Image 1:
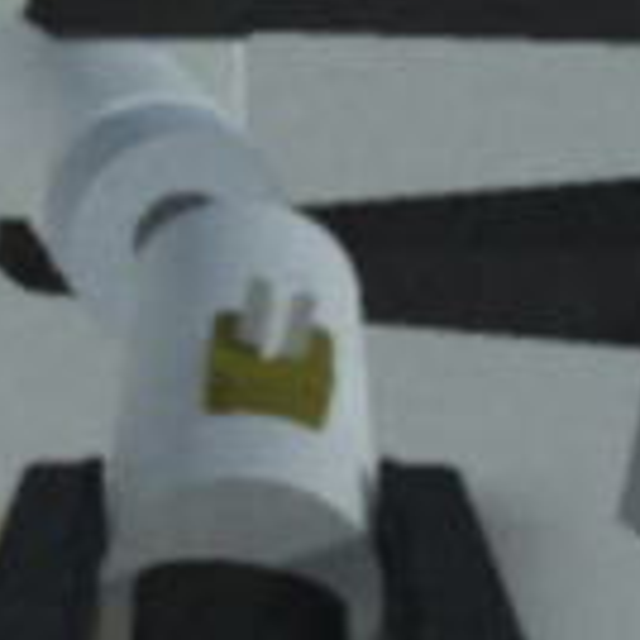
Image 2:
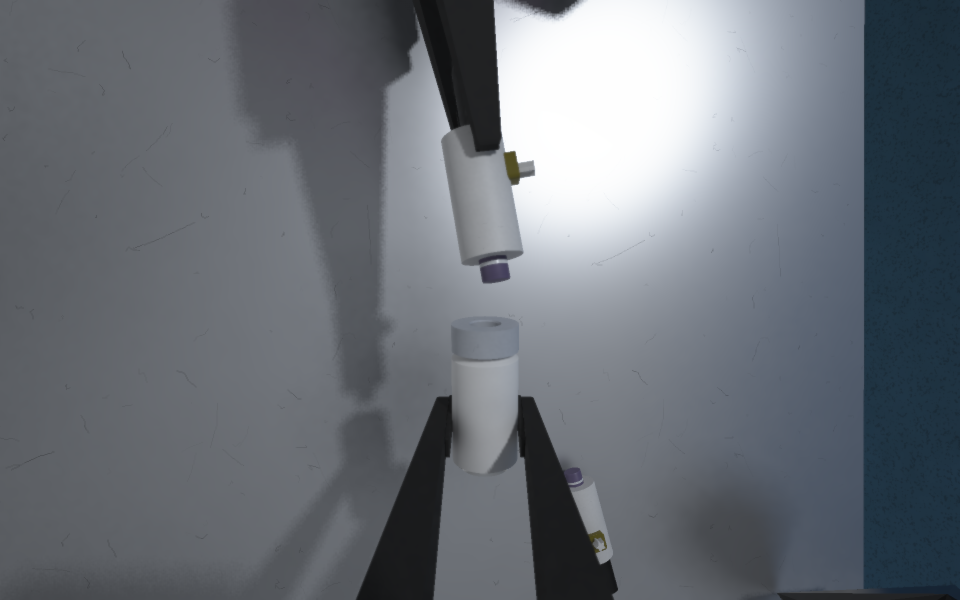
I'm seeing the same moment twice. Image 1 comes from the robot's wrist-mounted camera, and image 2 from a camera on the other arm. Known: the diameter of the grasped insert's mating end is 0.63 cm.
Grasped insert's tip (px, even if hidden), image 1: (241, 261)
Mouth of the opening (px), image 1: (182, 242)
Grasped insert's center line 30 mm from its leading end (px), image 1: (241, 560)
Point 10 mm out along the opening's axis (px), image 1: (228, 301)
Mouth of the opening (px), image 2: (485, 323)
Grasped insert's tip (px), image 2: (496, 280)
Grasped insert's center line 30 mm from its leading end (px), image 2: (473, 149)
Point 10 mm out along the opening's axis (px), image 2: (485, 279)
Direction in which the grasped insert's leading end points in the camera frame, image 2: [0.17, 0.98, -0.09]
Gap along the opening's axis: 9.7 mm
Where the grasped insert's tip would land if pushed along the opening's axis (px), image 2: (496, 323)
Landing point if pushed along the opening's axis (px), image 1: (195, 205)
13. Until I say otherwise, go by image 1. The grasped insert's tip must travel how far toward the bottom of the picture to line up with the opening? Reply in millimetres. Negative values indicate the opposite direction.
2.4
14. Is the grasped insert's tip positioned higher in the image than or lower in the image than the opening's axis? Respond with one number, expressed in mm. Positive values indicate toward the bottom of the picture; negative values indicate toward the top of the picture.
-2.4
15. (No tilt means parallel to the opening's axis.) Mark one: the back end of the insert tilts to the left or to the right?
left
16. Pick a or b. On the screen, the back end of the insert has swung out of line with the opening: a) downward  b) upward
a
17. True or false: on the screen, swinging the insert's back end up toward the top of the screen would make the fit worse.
False
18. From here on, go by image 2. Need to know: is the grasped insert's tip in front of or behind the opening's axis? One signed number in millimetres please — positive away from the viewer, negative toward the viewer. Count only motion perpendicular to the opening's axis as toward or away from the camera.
-0.5
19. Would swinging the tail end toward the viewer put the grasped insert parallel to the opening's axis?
Yes
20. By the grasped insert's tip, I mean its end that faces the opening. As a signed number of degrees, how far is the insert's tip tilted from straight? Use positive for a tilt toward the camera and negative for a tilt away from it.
+16°
